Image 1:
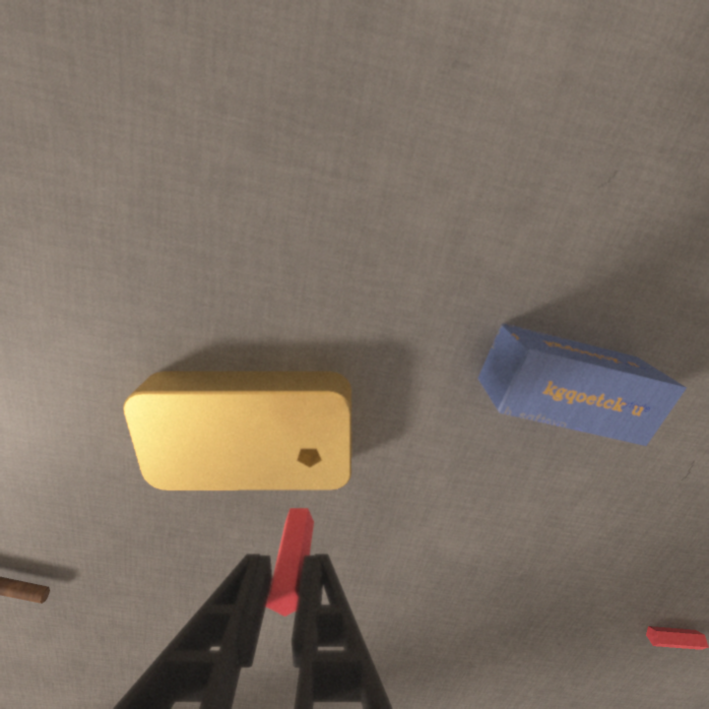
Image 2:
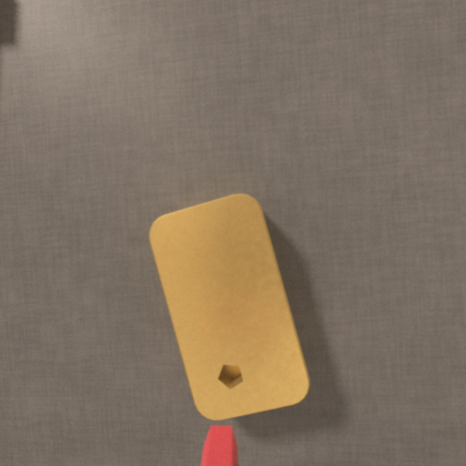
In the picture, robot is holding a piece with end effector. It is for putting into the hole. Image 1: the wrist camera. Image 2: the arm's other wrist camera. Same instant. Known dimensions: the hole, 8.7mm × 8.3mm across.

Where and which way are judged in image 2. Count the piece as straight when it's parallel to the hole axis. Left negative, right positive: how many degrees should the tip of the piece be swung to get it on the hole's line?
5°
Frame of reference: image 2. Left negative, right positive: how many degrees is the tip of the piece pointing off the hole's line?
-5°
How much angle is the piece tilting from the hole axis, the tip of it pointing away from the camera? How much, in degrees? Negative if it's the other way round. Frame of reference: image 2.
2
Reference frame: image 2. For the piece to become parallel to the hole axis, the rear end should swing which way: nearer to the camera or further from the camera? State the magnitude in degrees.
2° further
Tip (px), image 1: (299,518)
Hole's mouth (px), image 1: (309,457)
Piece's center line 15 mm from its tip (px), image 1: (291,562)
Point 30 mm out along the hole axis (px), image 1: (297,529)
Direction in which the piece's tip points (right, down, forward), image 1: [0.00, -0.32, 0.95]
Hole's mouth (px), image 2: (230,376)
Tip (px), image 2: (220,440)
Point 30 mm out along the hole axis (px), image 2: (217,453)
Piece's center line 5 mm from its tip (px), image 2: (219,458)
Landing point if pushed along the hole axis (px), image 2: (231,376)
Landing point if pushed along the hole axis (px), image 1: (309,456)
